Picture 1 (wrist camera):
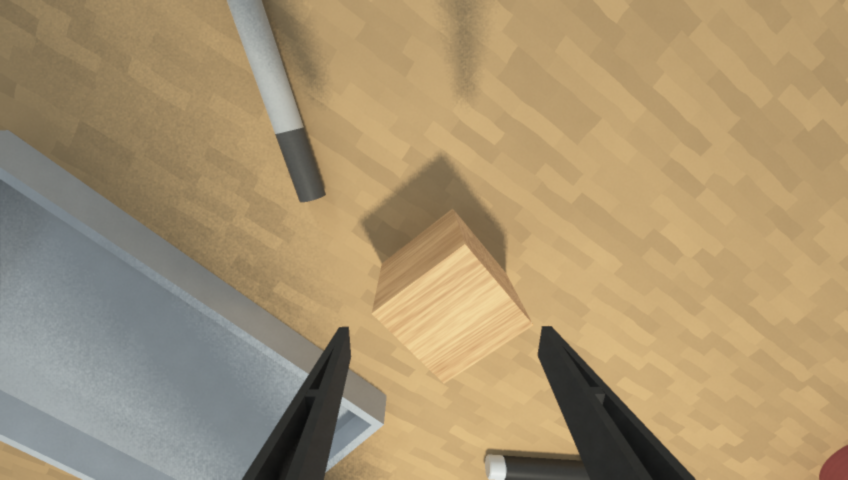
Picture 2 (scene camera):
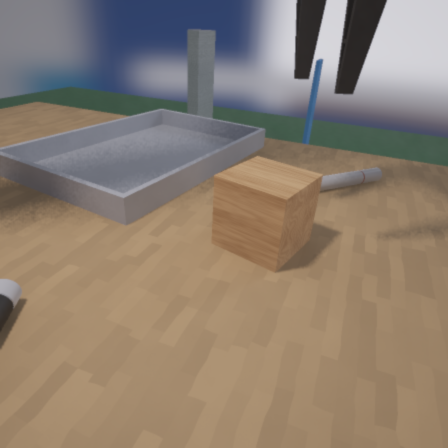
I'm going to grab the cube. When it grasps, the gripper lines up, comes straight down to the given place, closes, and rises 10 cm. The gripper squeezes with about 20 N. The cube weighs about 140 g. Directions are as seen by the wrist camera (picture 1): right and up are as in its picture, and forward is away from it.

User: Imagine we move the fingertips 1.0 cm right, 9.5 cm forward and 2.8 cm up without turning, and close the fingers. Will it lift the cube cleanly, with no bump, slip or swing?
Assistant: No.

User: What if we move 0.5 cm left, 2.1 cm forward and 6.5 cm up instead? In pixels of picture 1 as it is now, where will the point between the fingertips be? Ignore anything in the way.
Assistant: [428, 156]

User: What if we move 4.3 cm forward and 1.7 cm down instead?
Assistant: [439, 351]

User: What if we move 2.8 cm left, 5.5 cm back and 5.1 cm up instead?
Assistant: [303, 135]

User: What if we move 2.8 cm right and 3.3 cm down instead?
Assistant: [530, 442]
